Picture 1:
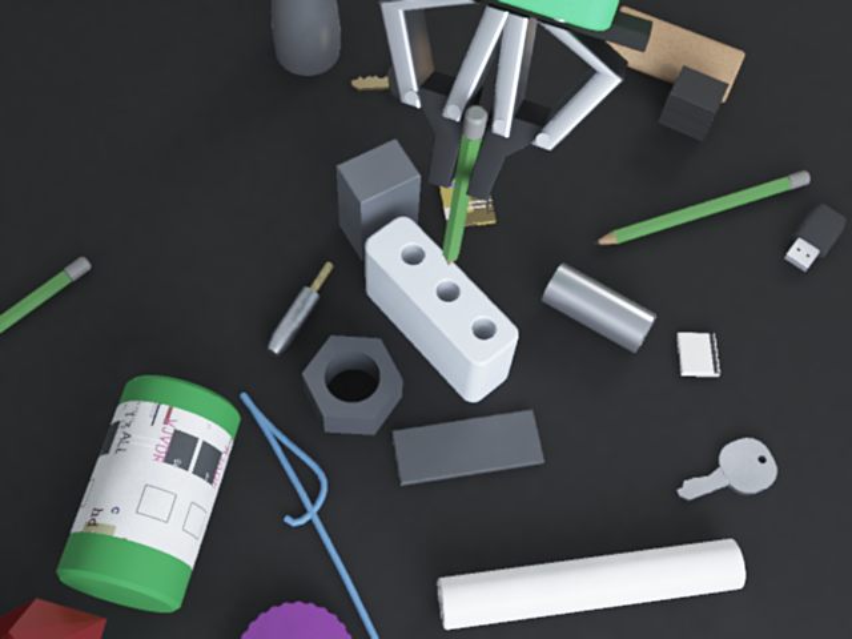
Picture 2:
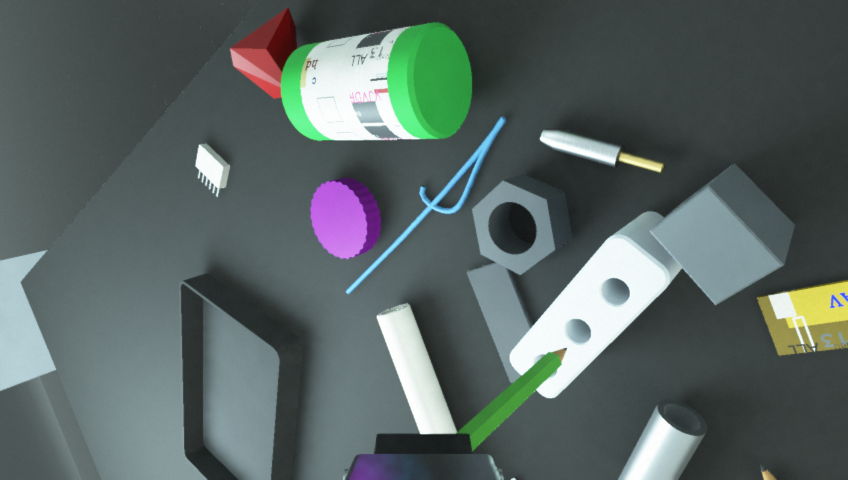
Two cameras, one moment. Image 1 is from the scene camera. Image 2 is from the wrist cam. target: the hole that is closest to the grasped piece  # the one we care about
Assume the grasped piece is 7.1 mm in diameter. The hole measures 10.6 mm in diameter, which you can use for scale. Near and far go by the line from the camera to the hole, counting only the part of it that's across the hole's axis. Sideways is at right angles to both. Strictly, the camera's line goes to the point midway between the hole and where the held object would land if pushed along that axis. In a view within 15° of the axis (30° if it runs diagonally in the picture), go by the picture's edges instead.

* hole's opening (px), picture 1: [447, 290]
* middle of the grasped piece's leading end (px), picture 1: [448, 264]
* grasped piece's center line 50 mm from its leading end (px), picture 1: [458, 210]
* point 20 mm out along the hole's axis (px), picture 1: [450, 269]
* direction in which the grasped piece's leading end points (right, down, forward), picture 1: [-0.06, 0.37, 0.93]
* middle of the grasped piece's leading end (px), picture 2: [566, 348]
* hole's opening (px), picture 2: [577, 331]
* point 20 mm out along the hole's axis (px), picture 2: [557, 351]
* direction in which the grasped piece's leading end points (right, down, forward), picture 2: [0.64, -0.27, 0.72]
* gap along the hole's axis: 18.3 mm
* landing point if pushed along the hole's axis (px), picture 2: [584, 329]
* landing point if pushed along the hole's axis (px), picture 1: [445, 284]

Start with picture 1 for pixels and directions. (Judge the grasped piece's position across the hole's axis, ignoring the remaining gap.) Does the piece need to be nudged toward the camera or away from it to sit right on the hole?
Toward it

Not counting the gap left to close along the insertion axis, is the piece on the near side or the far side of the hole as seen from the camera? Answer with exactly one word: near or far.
far

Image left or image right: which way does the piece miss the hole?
Image left

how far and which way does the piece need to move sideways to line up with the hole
1.2 mm right

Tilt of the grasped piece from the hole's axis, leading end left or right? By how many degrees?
left, 1 deg

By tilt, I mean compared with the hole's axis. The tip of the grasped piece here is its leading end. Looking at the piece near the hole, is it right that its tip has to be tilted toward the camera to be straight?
Yes

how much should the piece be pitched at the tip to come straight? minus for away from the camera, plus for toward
+4°
